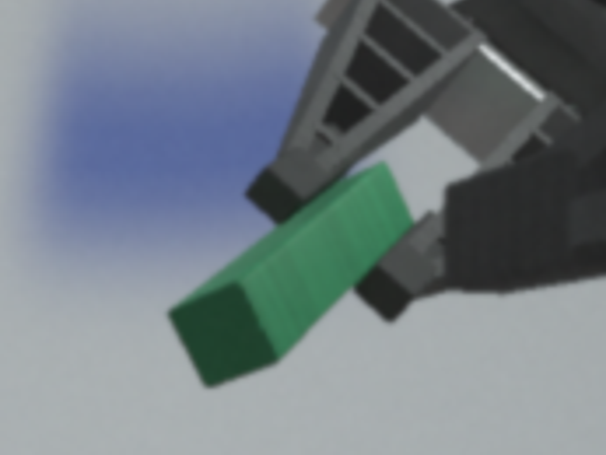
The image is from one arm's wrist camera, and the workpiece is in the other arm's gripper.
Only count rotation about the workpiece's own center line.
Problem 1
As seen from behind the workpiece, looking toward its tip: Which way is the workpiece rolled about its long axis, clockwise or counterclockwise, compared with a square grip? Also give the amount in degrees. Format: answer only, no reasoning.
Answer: 24° counterclockwise

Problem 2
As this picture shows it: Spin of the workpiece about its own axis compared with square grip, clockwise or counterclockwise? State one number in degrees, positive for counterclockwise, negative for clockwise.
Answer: -24
